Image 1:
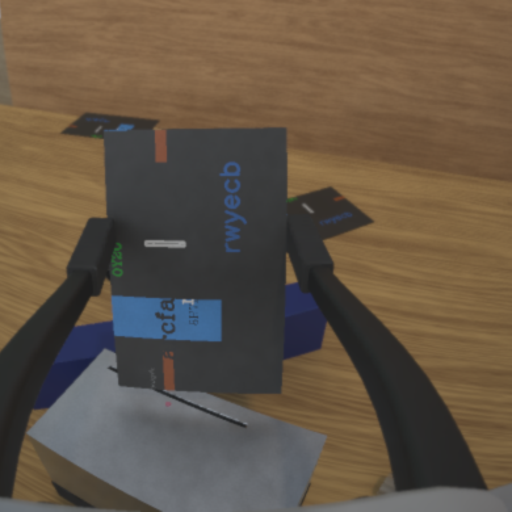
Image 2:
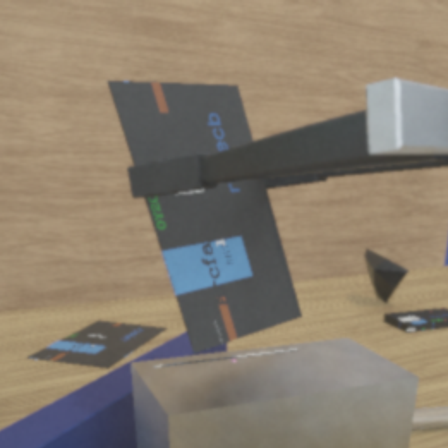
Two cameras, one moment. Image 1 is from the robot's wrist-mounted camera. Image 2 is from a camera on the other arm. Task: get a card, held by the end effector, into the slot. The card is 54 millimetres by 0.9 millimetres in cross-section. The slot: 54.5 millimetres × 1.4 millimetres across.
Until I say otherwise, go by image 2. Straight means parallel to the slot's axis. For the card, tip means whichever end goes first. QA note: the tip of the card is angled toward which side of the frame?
Right
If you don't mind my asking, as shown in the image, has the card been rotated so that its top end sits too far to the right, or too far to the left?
Its top end sits 17.5° too far to the left.
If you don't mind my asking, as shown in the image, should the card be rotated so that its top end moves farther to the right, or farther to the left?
Its top end should move 17.5° farther to the right.
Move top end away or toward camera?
toward
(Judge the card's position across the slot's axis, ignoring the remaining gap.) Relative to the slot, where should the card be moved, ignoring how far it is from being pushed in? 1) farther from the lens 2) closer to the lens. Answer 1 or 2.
2
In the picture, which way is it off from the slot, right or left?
right
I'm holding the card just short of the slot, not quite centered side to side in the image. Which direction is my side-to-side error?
Rightward.
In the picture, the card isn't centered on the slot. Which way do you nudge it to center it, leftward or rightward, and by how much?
Leftward, 8.0 mm
